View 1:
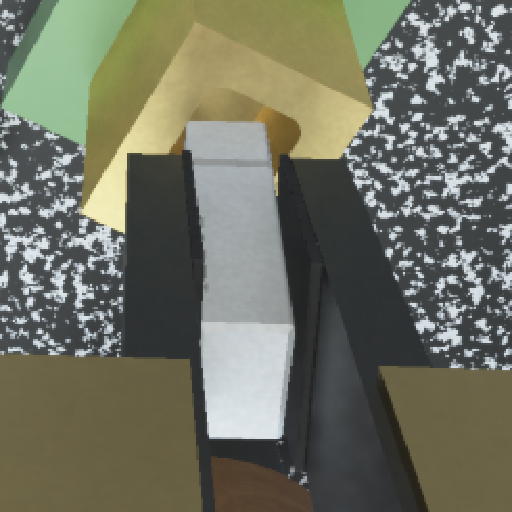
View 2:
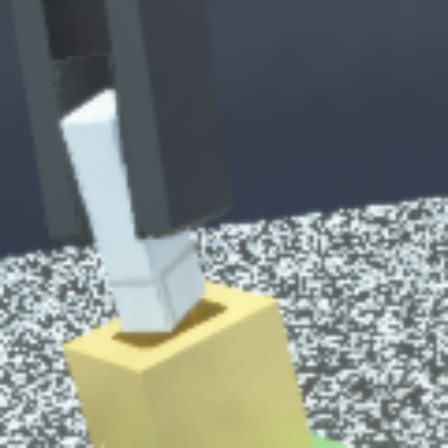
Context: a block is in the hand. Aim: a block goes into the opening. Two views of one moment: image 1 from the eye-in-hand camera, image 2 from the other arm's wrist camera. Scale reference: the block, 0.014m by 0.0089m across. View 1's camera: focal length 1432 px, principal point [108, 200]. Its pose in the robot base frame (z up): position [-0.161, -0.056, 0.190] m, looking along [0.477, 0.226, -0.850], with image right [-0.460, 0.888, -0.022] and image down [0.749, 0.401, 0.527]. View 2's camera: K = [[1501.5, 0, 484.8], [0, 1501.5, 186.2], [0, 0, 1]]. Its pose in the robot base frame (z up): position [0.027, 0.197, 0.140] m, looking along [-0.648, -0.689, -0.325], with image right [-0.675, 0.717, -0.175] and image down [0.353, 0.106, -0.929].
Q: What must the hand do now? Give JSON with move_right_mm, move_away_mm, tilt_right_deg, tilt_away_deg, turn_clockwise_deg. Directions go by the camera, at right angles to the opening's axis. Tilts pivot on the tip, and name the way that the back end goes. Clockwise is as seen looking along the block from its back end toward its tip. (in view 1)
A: {"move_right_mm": 0.2, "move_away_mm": -0.3, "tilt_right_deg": 0, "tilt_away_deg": -2, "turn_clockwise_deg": 26}

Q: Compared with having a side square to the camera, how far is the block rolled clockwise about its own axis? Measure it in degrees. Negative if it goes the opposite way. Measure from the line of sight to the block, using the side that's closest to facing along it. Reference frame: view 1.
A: +8
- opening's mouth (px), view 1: [223, 162]
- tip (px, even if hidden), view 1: [222, 171]
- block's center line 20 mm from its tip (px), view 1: [231, 276]
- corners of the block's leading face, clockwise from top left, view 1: [191, 122], [260, 124], [251, 218], [186, 217]
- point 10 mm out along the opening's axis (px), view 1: [227, 208]
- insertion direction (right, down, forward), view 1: [0.02, -0.53, 0.85]
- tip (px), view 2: [166, 314]
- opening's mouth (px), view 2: [170, 322]
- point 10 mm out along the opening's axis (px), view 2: [155, 267]
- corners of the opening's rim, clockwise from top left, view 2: [106, 337], [191, 295], [234, 307], [148, 351]
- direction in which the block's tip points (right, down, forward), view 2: [0.18, 0.92, 0.35]
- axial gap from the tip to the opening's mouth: 2 mm
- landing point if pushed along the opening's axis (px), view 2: [169, 323]
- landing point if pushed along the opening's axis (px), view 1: [221, 164]
